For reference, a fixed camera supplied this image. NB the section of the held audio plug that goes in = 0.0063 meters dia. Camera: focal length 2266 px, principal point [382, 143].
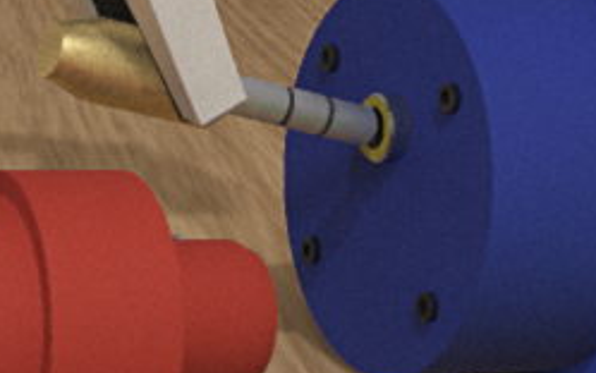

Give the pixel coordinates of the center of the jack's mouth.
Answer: [373, 127]

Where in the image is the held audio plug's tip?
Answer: [369, 127]

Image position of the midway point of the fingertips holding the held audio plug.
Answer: [183, 100]

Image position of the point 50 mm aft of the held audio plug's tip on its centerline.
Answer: [94, 59]

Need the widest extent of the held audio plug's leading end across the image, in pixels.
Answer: 28 px

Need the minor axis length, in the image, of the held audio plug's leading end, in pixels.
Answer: 15 px

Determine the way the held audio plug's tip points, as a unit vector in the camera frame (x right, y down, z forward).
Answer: [0.81, 0.20, 0.55]

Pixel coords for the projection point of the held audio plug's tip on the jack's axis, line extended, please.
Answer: [356, 127]

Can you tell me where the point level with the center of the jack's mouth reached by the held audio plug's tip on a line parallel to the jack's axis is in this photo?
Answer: [386, 127]

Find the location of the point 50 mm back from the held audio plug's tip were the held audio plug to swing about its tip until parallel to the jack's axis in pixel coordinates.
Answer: [81, 126]

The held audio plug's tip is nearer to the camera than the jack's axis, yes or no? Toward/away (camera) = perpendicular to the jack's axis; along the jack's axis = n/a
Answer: yes

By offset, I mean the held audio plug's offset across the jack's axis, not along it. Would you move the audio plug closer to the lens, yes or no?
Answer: No

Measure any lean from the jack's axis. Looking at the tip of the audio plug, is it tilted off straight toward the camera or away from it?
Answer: Away

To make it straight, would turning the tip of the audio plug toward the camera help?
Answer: Yes

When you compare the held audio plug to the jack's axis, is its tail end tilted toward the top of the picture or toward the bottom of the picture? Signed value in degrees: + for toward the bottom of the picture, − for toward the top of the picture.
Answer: -12

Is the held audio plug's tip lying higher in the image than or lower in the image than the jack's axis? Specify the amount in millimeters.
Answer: 0.0 mm
